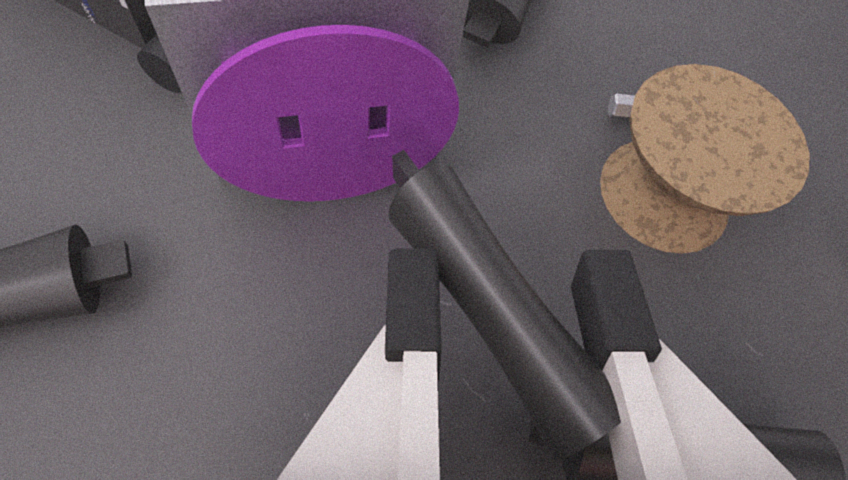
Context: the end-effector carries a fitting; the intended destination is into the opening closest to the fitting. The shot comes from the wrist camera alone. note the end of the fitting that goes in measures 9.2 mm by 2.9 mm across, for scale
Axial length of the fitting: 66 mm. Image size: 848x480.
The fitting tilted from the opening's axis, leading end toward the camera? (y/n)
Yes

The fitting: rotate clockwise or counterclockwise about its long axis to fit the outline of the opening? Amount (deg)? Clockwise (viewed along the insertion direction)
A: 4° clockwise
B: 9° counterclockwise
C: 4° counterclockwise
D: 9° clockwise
A

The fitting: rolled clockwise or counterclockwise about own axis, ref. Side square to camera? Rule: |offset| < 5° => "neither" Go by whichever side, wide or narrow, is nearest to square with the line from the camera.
Clockwise

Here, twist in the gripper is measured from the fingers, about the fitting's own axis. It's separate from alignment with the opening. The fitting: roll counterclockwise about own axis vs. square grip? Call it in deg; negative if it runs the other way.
-1

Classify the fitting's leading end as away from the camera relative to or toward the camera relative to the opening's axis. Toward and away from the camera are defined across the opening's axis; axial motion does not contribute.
Toward

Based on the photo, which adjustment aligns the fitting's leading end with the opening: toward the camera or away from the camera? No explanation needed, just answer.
Away

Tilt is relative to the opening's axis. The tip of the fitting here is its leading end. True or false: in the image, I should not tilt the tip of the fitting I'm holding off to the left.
True

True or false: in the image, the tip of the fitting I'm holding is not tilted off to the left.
False

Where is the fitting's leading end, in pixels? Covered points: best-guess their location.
(398, 163)

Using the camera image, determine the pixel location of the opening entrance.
(378, 122)

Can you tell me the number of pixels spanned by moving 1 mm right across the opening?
4.3

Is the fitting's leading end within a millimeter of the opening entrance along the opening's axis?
No

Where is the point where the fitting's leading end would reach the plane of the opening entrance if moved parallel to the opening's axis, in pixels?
(386, 114)
